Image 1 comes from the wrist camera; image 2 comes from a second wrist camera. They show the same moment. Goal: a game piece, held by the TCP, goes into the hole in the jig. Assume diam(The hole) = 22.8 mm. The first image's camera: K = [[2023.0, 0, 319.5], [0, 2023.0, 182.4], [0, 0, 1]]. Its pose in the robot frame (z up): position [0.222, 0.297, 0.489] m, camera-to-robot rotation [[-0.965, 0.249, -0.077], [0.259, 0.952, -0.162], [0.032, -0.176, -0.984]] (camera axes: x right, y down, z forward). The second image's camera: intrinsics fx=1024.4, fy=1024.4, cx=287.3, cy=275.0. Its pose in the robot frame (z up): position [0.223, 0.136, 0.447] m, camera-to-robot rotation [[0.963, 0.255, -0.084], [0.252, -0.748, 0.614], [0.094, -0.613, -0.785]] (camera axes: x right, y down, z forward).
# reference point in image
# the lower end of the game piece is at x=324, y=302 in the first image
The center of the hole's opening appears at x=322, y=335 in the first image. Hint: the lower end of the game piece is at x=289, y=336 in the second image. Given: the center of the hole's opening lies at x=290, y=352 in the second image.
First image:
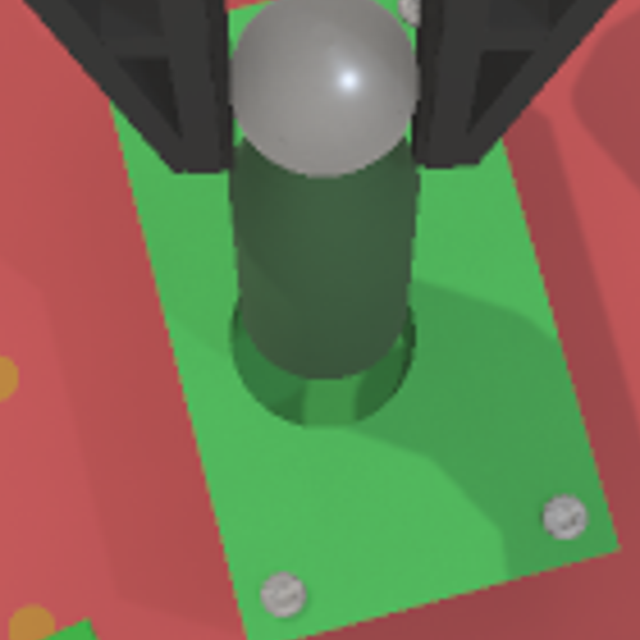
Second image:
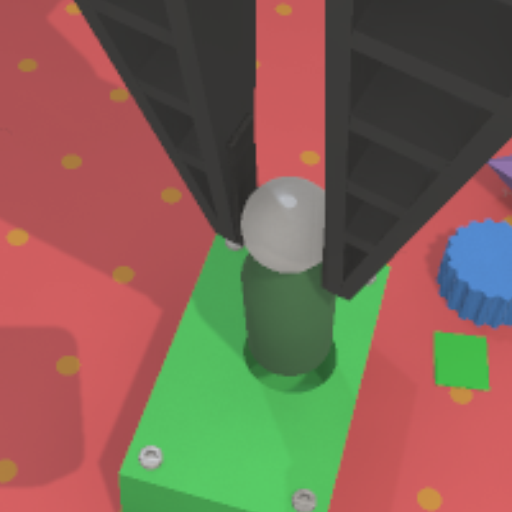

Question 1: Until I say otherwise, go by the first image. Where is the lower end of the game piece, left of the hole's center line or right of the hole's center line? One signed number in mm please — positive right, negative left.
0
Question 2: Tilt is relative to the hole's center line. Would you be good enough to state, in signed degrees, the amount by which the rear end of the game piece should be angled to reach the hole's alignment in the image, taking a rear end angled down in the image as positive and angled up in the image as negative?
+14°
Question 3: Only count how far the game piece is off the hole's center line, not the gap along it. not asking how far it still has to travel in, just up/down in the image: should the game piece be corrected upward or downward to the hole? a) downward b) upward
a
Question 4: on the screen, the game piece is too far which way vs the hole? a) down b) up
b
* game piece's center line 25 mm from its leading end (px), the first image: x=324, y=217
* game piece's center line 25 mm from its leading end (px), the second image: x=289, y=293
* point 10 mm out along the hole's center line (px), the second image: x=294, y=329
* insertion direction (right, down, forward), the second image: [-0.09, 0.61, 0.78]
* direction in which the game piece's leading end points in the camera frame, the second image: [0.00, 0.42, 0.91]
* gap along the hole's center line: 10 mm
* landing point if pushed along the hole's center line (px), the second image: x=285, y=361
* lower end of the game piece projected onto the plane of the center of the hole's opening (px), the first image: x=321, y=312
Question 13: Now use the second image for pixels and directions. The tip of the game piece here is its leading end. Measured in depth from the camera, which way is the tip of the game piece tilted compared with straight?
Away from the camera
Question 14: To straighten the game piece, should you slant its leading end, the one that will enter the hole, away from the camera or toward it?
toward
